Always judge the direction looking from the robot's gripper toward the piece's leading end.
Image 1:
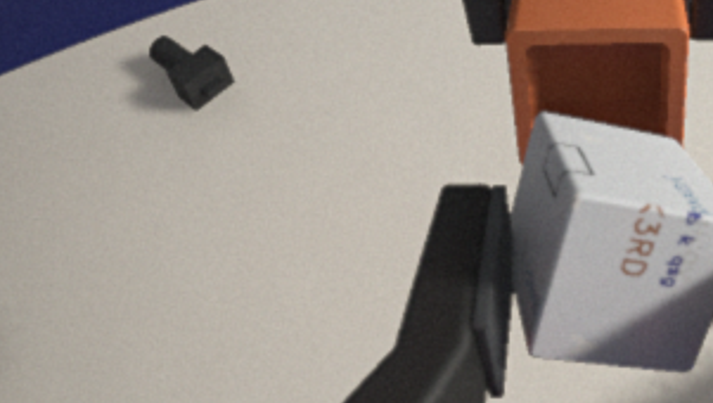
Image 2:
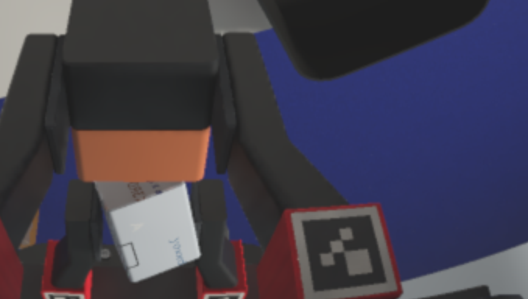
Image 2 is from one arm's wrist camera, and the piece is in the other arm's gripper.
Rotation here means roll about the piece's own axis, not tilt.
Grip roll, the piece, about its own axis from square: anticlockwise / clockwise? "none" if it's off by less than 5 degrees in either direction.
Clockwise
